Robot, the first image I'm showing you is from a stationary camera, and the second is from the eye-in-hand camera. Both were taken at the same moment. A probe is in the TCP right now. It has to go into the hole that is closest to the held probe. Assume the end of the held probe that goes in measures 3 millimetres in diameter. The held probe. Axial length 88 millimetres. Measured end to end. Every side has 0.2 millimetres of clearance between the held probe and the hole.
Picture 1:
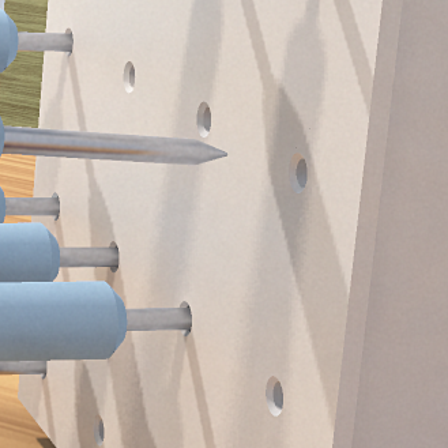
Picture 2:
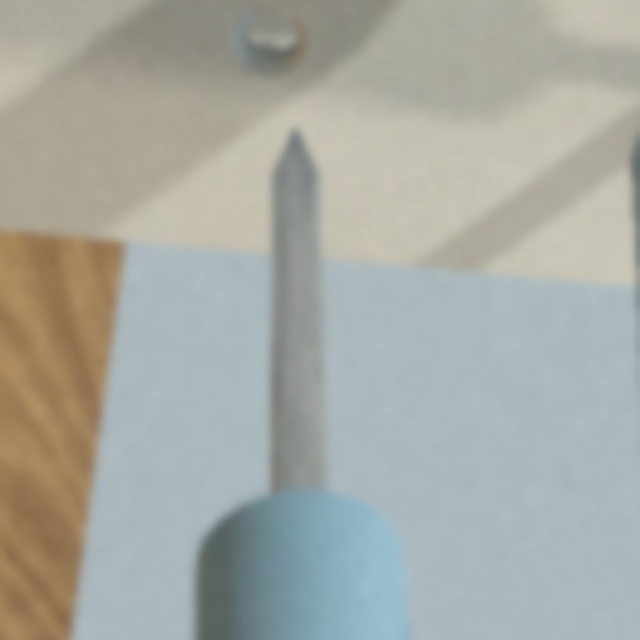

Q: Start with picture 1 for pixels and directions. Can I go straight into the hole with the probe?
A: No. Swing the probe's tail end 3° toward the bottom of the picture and 14° away from the viewer, pivoting on its tip. Move the probe 2.1 mm toward the bottom of the picture and 1.7 mm away from the viewer. Then guide it straight in.
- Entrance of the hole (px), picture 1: (297, 172)
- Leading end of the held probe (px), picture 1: (226, 154)
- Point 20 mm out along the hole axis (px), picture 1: (137, 172)
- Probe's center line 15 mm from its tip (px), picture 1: (118, 147)
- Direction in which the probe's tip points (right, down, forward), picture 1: [0.90, 0.08, 0.43]
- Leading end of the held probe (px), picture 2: (295, 131)
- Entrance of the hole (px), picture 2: (270, 41)
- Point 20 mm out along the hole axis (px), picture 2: (236, 191)
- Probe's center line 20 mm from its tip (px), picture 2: (298, 369)
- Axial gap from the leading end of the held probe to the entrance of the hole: 9.7 mm
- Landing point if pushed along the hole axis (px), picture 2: (308, 61)
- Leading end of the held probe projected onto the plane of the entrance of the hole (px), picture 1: (304, 154)
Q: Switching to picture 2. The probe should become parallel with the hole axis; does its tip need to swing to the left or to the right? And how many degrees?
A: 7° right
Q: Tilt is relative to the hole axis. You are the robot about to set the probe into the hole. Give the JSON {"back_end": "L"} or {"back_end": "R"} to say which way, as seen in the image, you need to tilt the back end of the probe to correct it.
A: {"back_end": "L"}
